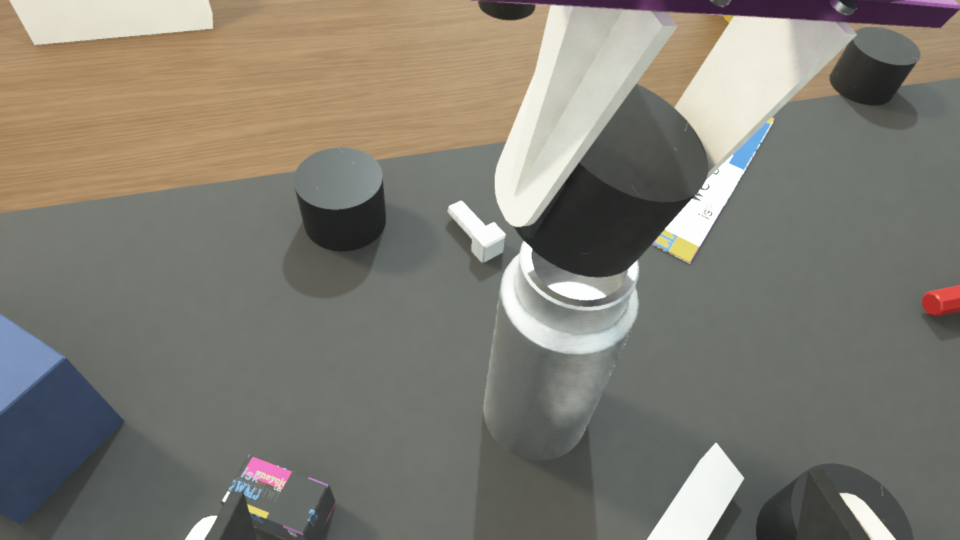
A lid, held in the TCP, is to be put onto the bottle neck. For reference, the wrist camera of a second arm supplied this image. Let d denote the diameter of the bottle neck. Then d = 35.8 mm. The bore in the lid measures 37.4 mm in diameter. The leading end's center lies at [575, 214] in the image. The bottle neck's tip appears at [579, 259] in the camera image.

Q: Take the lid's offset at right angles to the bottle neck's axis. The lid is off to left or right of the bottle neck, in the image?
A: Left
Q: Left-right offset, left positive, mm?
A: 4.6 mm
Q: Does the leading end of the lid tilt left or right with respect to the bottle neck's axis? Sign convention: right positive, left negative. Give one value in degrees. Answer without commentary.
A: -15
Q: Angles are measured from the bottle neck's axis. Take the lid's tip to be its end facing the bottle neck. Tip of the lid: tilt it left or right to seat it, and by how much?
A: Right by 15°
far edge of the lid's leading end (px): [588, 167]
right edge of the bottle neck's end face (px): [636, 274]
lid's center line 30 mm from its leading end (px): [629, 136]
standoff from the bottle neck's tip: 18.4 mm
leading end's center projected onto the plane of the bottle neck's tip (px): [564, 256]
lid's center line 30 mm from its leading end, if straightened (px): [597, 129]
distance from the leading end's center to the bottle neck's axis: 4.6 mm
